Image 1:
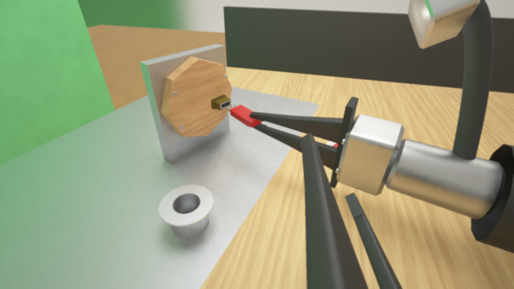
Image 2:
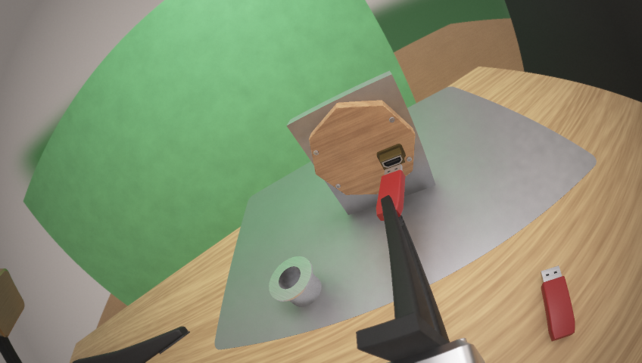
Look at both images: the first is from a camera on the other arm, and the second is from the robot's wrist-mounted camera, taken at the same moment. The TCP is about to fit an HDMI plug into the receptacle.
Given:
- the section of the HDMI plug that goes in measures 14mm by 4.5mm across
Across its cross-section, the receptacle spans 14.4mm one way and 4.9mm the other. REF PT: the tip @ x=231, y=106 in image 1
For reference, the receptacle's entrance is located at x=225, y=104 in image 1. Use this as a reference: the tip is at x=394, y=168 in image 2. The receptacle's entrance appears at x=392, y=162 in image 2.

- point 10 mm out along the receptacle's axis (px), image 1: x=231, y=107
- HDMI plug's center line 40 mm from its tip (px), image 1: x=252, y=120
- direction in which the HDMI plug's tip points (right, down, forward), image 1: [-0.63, -0.45, 0.63]
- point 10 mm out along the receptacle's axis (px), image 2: x=394, y=169
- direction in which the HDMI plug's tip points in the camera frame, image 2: [0.29, -0.66, 0.69]
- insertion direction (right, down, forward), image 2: [0.13, -0.61, 0.78]
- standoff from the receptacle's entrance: 0.93 cm
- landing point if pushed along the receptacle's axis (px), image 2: x=392, y=162
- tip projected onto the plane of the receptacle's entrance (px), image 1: x=225, y=104
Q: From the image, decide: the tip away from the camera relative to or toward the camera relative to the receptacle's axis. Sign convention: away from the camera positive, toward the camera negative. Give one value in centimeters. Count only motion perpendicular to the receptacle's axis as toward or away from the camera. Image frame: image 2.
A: 0.00
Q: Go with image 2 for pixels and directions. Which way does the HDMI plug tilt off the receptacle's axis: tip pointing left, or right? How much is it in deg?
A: right, 10°
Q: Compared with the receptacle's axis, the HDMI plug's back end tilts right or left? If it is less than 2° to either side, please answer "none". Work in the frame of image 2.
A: left
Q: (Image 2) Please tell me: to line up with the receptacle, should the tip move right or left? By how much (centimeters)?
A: left, 0.01 cm
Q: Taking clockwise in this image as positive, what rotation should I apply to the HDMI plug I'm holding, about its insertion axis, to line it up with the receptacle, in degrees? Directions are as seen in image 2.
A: +6°
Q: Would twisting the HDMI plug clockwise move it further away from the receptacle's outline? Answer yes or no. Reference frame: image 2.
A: No
